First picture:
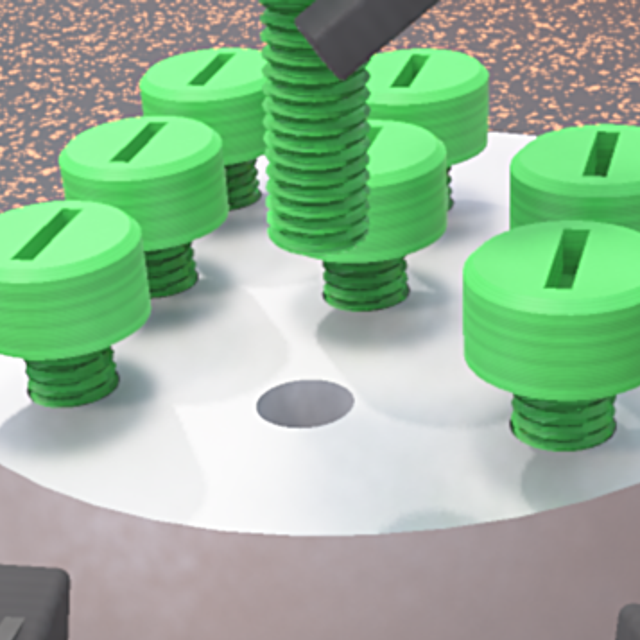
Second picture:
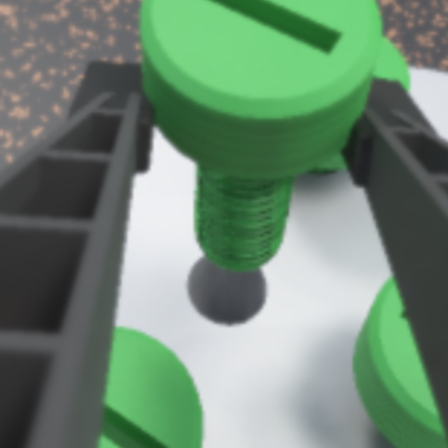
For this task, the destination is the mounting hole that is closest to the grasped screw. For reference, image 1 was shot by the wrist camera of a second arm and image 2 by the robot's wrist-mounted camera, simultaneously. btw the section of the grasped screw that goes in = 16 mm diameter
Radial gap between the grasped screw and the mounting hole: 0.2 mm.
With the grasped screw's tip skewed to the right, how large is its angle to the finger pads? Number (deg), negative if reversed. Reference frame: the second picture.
3

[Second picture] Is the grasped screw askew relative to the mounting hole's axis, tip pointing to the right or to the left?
Right

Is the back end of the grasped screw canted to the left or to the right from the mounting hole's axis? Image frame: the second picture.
Left

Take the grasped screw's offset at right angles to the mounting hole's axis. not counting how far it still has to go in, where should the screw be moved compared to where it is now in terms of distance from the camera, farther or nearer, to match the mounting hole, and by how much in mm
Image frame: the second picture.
farther, 4.1 mm

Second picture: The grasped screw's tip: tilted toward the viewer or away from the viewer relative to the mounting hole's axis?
Away

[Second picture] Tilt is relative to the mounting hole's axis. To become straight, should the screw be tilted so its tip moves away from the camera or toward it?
It should be tilted so its tip moves toward the camera.
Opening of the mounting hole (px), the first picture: (304,403)
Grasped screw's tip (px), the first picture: (318,235)
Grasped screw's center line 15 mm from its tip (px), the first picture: (317,143)
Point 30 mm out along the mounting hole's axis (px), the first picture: (292,234)
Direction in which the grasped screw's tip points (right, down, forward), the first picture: [0.05, 0.82, 0.57]
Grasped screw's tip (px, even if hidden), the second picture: (238,231)
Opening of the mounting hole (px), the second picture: (227,286)
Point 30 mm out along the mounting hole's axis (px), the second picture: (241,209)
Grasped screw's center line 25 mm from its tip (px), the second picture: (246,154)
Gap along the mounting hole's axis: 29.2 mm
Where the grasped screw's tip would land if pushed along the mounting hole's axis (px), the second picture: (225,305)
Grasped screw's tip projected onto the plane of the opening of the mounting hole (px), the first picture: (329,399)

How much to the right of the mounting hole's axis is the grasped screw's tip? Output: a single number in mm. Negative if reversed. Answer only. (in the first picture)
4.0

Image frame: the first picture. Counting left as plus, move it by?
4.0 mm
